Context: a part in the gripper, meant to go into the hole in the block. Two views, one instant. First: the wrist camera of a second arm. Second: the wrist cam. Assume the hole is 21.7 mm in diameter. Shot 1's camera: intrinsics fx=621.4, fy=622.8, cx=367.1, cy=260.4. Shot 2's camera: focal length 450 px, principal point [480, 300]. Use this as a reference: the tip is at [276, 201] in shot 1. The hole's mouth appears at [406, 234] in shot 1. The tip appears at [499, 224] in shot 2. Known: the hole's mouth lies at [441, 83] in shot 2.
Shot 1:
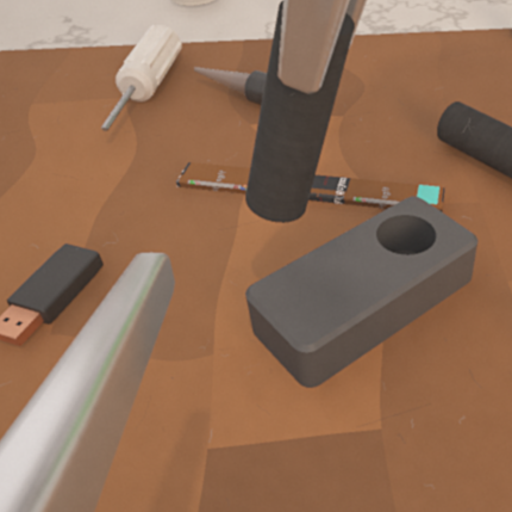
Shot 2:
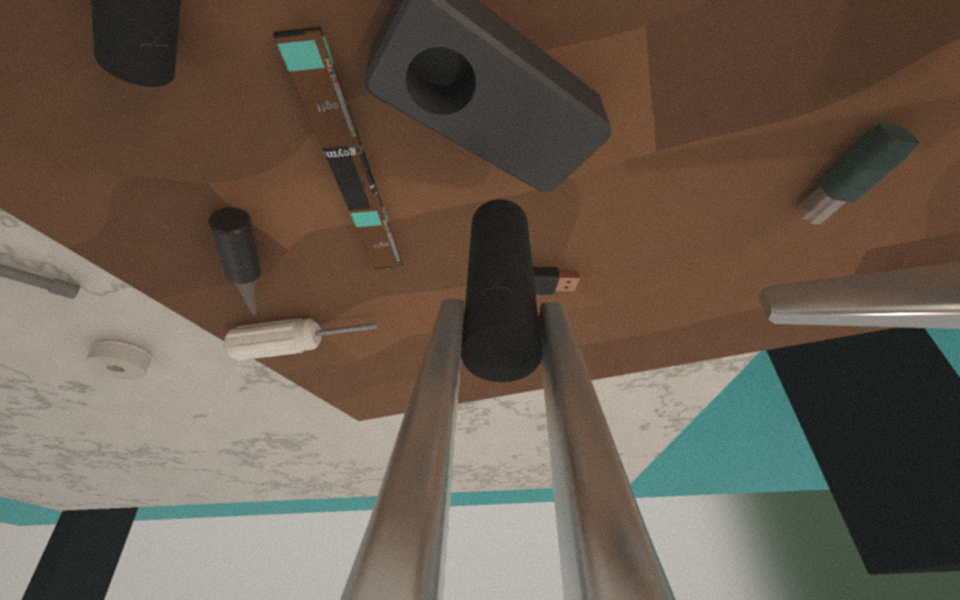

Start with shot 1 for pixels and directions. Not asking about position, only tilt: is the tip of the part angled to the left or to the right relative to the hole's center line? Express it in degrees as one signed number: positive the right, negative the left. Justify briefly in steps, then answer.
Tip at [276, 201]
30 mm back along its center line: [293, 124]
If it were straight, that would be at [265, 121]
The difference has a component of 27.3 px to the right
At about 3.42 px/mm, that's 27.3 / 3.42 = 8.0 mm
Its rear end leans asin(8.0 / 30) = 15° that way, so its tip points to the left
Answer: -15

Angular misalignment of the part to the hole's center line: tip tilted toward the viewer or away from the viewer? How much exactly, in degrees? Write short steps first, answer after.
If it were straight, the part would be seen about 52° from end-on
It's seen about 50° from end-on
Its rear end leans 52 - 50 = 2° toward the viewer, so its tip points away from the viewer
Answer: Away, 2°

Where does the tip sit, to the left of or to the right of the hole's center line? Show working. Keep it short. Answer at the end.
Tip at [276, 201], hole at [406, 234]
Gap along the axis ≈ 21.3 mm
Pushed straight in, it lands at [282, 249]
Its miss has a component of 124.2 px to the left
Scale that way ≈ 2.81 px/mm
Offset = 124.2 / 2.81 = 44.2 mm
Answer: Left

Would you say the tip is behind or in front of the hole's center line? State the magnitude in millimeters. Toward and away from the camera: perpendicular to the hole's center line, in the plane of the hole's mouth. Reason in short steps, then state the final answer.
Shot 1: tip at [276, 201], hole at [406, 234]
Shot 2: tip at [499, 224], hole at [441, 83]
Let g be the gap along the axis, d the offset away from shot 1's camera, and s the offset to the right in shot 1
s ≈ -44.1 mm
In shot 1 it looks 8.3 mm out along the axis: 0.75 g + 0.66 d + 0.09 s = 8.3
In shot 2 it looks 22.1 mm across the axis (right is positive): -0.92 d - 0.38 s = 22.1
Solving: g = 21.5 mm, d = -5.8 mm
Answer: In front, 5.8 mm
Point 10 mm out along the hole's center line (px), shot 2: [440, 101]
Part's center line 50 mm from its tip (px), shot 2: [501, 318]
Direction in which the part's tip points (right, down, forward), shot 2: [0.03, -0.64, 0.77]
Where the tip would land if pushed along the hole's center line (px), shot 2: [496, 184]
